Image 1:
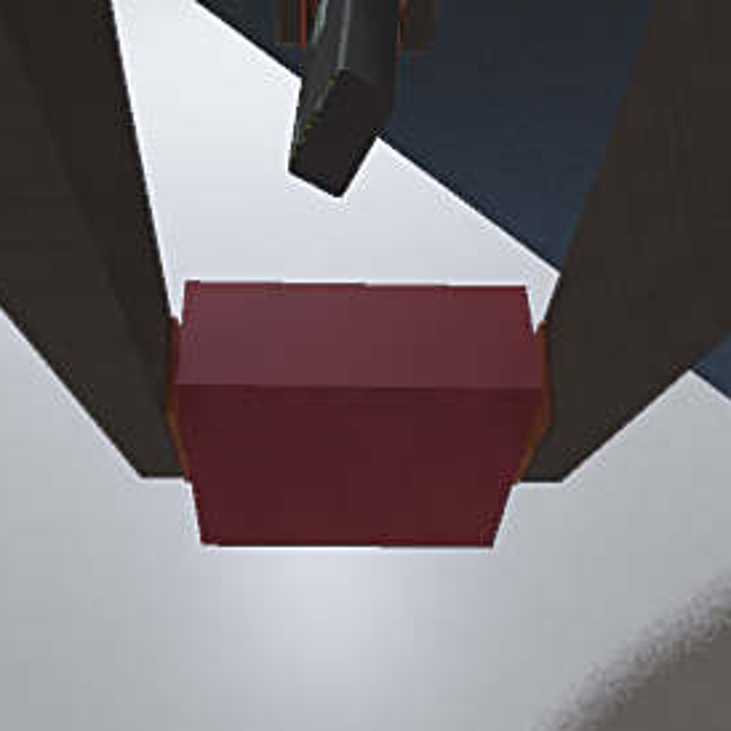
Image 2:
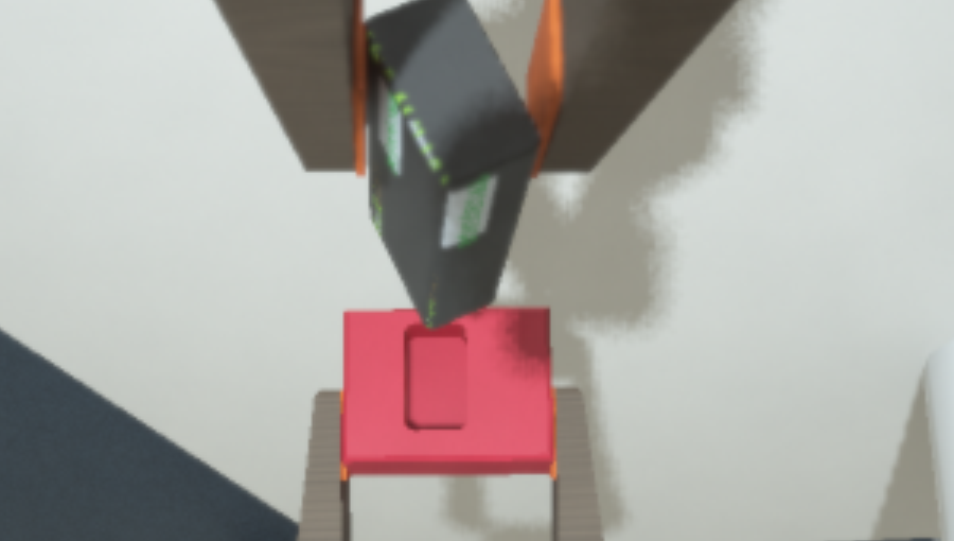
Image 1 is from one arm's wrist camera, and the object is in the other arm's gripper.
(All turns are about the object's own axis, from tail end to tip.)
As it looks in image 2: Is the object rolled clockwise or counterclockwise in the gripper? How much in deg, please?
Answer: counterclockwise, 25°
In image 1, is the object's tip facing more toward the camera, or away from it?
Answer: toward
